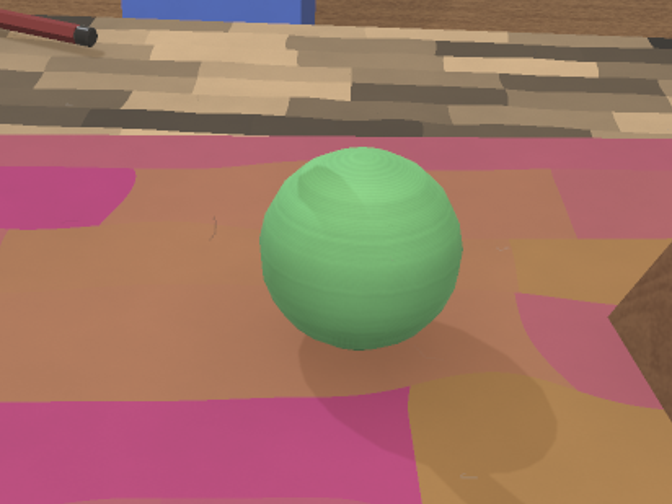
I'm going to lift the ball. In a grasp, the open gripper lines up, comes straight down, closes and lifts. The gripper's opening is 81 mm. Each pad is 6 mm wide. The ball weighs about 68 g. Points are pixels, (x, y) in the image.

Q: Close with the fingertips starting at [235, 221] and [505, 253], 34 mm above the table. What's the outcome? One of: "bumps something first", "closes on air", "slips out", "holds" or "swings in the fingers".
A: holds
